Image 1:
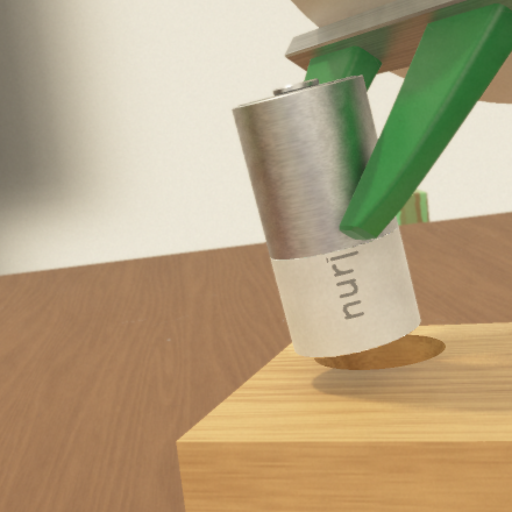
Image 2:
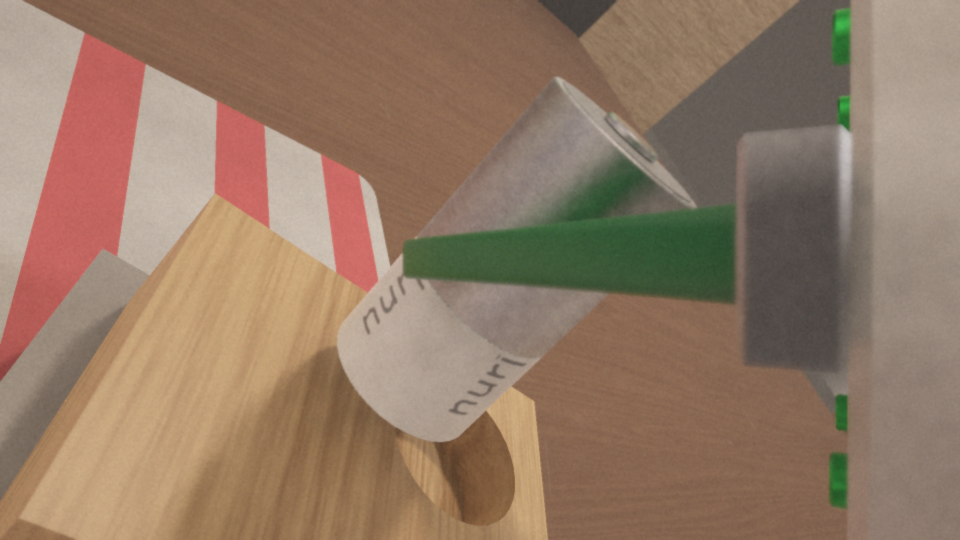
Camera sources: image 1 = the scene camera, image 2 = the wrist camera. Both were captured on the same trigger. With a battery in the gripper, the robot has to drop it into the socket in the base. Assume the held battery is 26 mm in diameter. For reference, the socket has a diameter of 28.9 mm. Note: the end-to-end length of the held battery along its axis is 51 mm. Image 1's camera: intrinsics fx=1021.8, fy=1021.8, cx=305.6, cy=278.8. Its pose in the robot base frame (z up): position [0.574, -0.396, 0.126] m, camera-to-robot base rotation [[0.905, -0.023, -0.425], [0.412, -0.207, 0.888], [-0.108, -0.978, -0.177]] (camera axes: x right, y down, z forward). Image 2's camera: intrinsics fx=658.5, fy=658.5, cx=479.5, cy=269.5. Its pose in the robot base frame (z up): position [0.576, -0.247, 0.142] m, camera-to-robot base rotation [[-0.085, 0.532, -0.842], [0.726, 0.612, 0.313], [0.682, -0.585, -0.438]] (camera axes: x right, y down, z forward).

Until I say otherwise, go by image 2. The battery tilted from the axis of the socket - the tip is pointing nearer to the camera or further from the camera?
nearer
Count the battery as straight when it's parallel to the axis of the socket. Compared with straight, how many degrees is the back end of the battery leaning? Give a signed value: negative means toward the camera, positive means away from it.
+4°
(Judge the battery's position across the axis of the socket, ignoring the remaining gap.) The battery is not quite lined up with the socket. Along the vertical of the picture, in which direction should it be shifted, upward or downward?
Downward
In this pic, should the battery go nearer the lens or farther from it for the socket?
Farther
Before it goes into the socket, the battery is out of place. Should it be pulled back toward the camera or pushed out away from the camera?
Pushed out
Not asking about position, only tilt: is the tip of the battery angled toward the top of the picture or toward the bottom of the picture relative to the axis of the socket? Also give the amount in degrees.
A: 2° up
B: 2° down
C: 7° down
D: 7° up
C
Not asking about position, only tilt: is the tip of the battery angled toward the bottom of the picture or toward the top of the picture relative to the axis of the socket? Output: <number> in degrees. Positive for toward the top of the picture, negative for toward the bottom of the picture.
-7
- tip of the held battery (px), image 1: (357, 336)
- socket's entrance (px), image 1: (379, 351)
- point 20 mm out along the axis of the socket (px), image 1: (370, 261)
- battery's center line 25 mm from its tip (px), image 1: (327, 216)
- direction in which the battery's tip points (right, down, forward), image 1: [0.24, 0.95, 0.18]
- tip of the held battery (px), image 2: (404, 374)
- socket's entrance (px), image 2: (458, 446)
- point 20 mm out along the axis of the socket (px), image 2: (538, 389)
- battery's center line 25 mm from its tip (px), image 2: (506, 268)
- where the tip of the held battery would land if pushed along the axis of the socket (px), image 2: (372, 400)
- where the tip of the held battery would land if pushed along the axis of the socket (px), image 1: (361, 376)
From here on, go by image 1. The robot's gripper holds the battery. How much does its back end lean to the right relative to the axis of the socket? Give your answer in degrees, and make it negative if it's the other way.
-8
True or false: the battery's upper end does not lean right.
true
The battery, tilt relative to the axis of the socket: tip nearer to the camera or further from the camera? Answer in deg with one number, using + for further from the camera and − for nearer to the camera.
1
